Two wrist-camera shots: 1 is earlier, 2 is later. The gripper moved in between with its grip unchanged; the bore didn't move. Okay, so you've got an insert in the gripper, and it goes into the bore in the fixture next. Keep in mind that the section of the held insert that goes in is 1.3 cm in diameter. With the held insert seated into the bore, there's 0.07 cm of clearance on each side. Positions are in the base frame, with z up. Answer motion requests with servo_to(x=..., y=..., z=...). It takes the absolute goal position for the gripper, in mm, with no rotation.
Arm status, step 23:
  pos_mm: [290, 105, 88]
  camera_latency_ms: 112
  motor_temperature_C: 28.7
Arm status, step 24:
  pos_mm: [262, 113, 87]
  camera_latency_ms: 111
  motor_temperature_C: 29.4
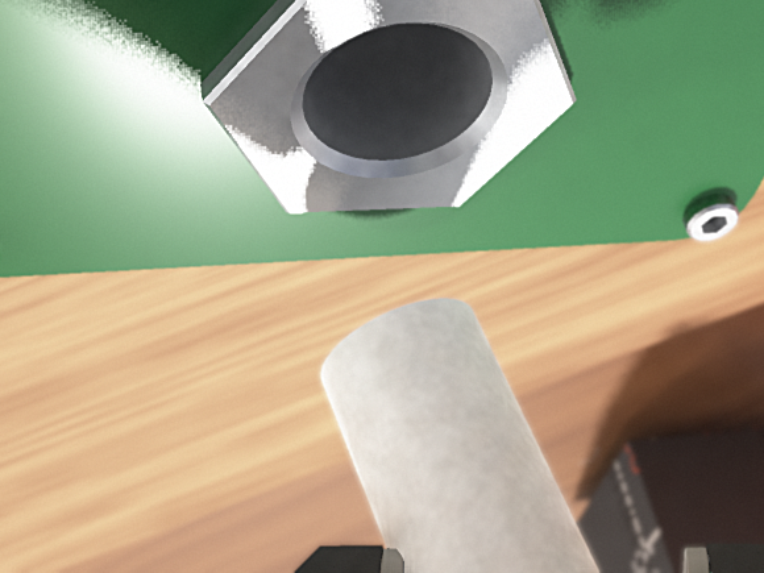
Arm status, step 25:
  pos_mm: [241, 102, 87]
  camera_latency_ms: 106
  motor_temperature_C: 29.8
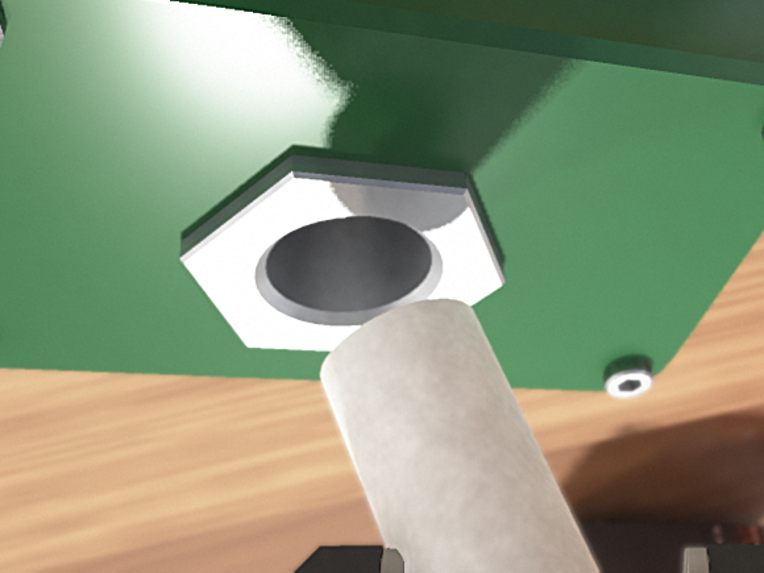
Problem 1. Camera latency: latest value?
106 ms
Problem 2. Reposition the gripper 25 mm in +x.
servo_to(x=266, y=102, z=87)
